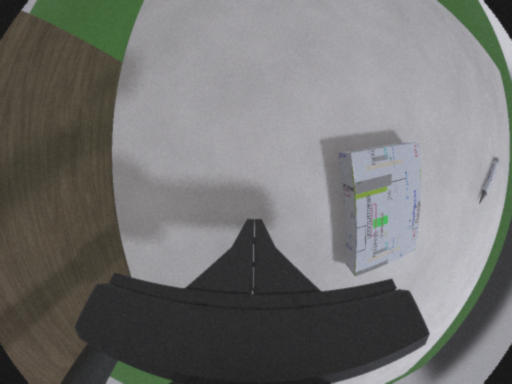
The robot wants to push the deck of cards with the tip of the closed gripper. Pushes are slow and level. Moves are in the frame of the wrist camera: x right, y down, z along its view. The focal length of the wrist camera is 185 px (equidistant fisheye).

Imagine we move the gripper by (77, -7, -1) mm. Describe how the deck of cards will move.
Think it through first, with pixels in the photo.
The push goes from (254, 223) to (370, 210).
In the photo, it goes mostly right.
The center of mass is at (385, 208).
The push's line passes through the center of mass.
Pushing right, through the center of mass, slides it with almost no turn.
Answer: It slides along with almost no turn.
